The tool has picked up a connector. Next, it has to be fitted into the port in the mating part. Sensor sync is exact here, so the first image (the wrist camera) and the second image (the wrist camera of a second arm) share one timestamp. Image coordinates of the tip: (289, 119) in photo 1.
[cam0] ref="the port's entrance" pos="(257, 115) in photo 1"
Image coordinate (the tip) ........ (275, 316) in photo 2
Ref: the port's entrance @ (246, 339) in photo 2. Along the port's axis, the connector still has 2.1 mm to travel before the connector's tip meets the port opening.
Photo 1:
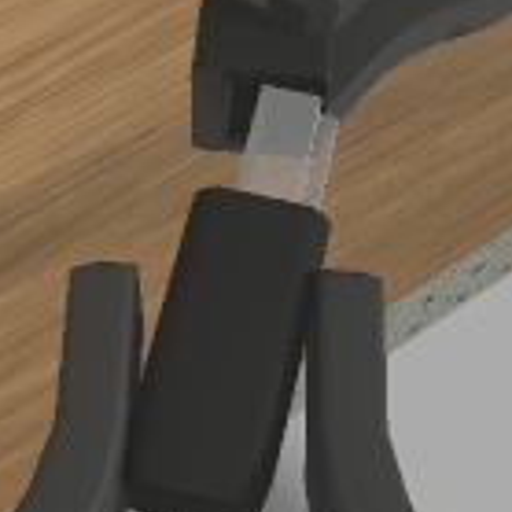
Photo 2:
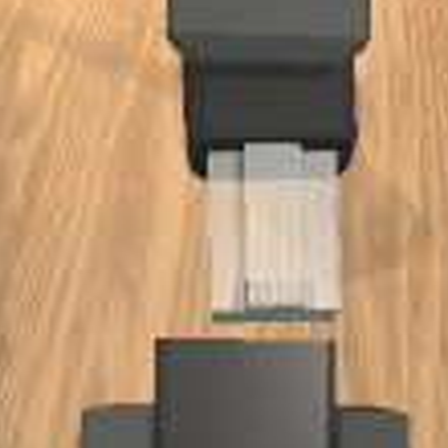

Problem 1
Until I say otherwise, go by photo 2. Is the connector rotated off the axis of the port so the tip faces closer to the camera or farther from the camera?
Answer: Closer
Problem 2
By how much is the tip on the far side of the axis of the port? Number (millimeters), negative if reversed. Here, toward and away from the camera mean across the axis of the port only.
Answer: -3.7
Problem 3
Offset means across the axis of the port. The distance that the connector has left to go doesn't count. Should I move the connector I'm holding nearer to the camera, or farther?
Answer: I should move it farther.
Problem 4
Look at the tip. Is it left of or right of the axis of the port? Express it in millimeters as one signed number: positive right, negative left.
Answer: 2.7
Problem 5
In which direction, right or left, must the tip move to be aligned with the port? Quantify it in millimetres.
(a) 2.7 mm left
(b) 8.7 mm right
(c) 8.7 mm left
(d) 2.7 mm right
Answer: a
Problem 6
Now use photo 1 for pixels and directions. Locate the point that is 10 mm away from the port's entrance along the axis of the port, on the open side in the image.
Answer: (250, 185)
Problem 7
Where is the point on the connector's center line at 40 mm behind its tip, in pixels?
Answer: (206, 444)
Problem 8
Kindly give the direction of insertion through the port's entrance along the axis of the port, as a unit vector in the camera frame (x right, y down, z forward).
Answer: [0.09, -0.94, 0.34]
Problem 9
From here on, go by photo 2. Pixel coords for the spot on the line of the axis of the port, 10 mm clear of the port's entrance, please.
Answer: (247, 234)
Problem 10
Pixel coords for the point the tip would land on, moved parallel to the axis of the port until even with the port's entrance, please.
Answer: (275, 339)
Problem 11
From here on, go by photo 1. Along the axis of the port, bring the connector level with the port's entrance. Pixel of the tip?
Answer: (290, 104)
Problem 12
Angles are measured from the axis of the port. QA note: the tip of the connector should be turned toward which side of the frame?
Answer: Left
